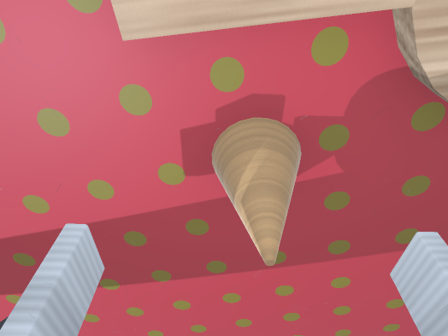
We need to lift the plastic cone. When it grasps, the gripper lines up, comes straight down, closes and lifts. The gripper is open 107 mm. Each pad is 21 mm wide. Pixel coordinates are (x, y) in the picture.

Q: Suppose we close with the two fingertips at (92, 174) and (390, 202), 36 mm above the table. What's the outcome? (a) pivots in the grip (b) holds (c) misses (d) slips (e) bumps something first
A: b
